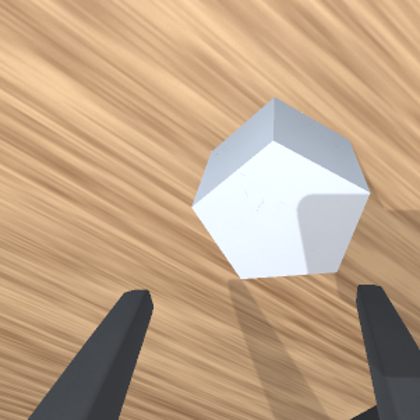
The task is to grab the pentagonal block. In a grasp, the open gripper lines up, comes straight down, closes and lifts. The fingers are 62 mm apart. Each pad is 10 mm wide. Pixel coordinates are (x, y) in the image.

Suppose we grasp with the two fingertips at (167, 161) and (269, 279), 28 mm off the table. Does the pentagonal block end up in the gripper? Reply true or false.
true
